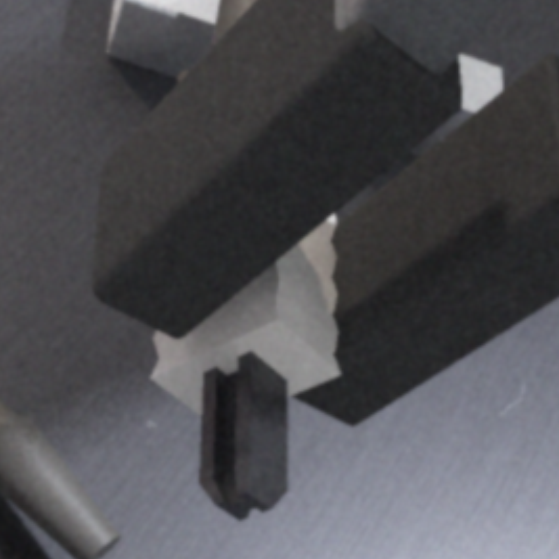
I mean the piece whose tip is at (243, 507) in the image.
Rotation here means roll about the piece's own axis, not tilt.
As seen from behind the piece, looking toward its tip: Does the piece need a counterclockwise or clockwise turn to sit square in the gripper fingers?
clockwise
